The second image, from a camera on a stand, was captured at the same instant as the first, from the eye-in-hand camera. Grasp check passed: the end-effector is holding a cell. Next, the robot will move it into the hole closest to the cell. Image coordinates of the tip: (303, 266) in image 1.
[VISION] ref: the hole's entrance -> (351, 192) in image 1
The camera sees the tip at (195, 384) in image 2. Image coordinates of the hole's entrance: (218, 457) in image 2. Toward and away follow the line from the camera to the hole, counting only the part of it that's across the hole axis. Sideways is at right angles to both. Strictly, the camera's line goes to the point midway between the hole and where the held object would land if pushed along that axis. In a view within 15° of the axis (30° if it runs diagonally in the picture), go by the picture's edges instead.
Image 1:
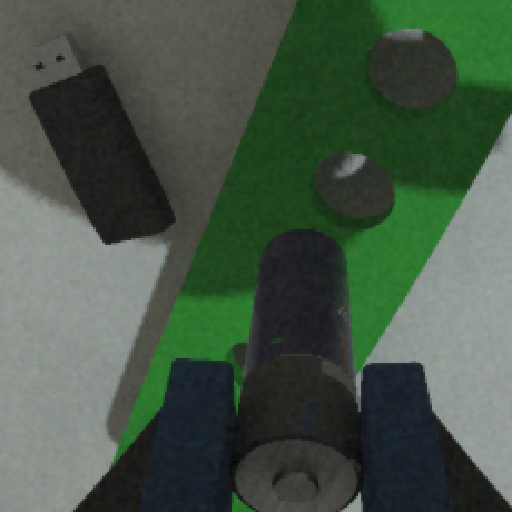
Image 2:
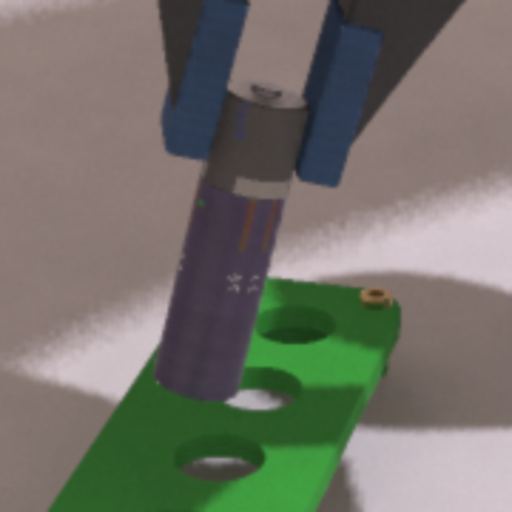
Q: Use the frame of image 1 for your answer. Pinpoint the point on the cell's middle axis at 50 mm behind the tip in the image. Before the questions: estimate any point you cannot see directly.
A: (295, 482)
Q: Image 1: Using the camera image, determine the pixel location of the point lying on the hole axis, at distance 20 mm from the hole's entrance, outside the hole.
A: (325, 250)
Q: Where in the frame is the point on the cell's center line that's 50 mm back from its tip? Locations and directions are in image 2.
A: (265, 93)
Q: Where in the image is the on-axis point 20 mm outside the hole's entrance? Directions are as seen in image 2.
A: (218, 352)
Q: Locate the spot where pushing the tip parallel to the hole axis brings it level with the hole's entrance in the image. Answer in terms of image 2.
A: (196, 475)
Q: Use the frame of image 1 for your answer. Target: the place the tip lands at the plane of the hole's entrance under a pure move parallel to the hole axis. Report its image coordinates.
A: (328, 215)
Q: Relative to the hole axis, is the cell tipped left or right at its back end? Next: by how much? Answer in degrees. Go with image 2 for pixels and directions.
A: right, 13°
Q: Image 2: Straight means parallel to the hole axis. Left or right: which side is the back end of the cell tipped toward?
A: Right
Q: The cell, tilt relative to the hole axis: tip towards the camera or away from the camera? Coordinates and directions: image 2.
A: towards
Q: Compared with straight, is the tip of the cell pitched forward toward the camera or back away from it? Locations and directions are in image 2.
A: The tip is pitched forward toward the camera.
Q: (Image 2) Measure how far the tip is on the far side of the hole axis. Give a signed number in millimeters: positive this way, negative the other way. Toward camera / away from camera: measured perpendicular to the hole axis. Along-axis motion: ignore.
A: -5.8
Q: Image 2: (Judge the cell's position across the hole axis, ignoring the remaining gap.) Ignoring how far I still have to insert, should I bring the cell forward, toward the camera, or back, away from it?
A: I should bring it back.
